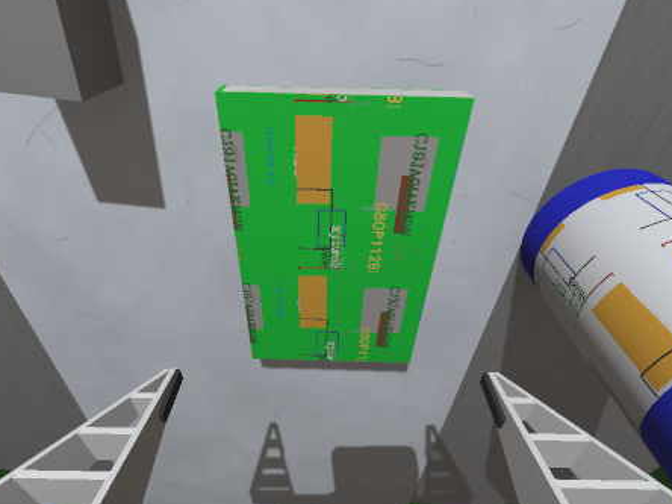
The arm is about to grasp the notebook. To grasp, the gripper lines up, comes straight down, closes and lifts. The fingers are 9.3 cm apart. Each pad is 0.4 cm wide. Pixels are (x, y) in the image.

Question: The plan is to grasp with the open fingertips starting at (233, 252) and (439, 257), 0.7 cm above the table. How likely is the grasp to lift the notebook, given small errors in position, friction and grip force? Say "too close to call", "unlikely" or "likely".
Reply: likely
